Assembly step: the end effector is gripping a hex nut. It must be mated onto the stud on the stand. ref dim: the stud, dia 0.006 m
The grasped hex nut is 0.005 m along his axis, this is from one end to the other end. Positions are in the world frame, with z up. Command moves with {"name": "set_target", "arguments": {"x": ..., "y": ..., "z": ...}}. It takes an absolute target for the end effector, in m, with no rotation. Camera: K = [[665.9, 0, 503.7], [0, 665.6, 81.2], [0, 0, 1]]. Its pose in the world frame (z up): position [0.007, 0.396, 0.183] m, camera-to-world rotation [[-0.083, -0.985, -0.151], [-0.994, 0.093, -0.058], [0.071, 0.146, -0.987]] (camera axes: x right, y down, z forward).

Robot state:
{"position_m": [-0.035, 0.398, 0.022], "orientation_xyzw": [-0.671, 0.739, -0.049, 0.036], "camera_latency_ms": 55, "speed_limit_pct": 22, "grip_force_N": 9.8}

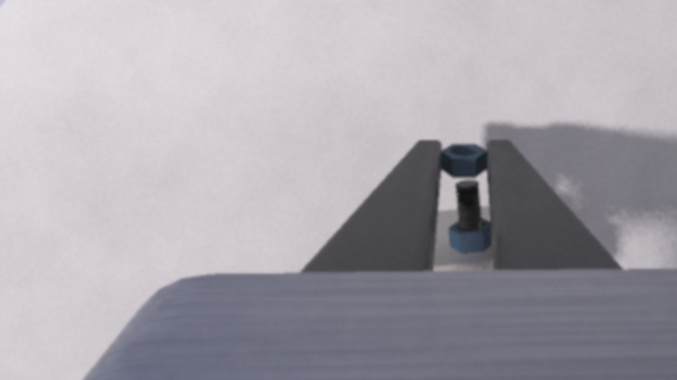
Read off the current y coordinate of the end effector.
0.398
